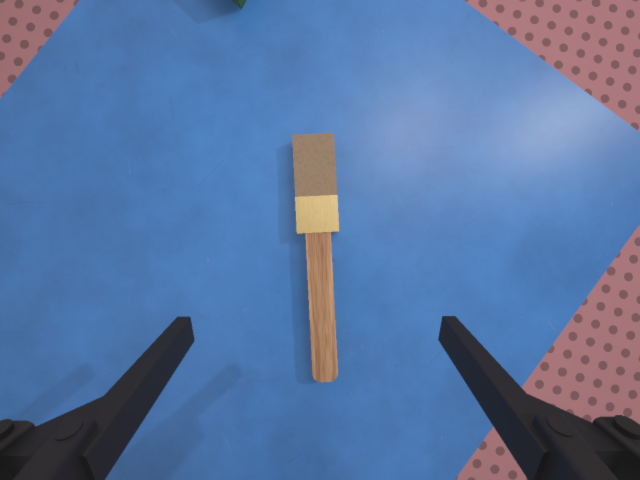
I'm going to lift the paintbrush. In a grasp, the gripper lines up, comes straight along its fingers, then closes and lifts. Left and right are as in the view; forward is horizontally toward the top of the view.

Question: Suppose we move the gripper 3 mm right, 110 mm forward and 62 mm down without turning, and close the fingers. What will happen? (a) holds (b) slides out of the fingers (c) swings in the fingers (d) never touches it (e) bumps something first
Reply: d

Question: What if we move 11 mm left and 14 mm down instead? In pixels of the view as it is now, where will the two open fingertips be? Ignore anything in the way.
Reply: (183, 319) and (401, 318)

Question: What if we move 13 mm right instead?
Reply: (227, 328) and (473, 328)
